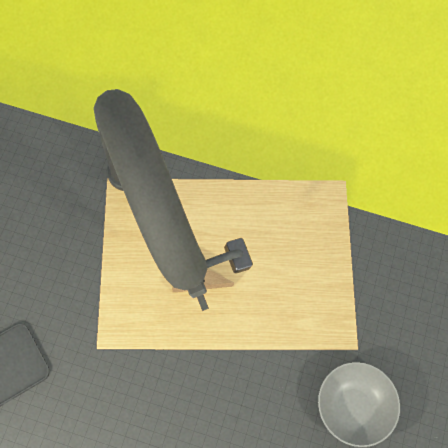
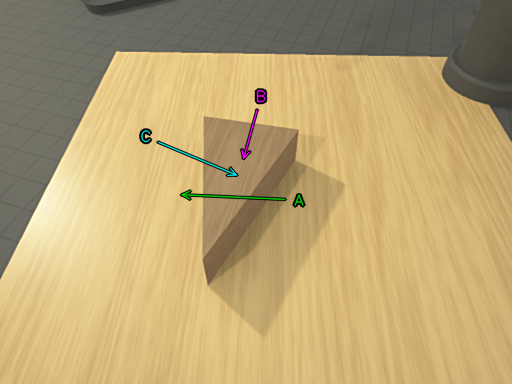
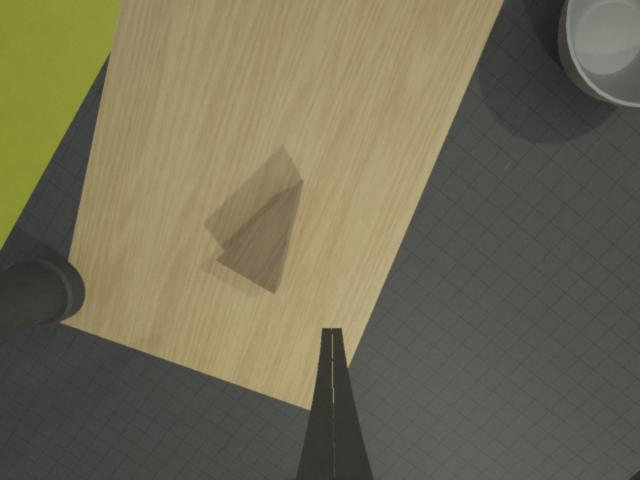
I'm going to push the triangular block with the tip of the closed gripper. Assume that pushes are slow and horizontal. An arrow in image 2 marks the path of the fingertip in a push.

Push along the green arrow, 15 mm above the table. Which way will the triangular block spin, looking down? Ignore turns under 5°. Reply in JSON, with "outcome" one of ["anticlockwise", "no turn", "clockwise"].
{"outcome": "clockwise"}

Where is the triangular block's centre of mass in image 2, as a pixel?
(238, 175)
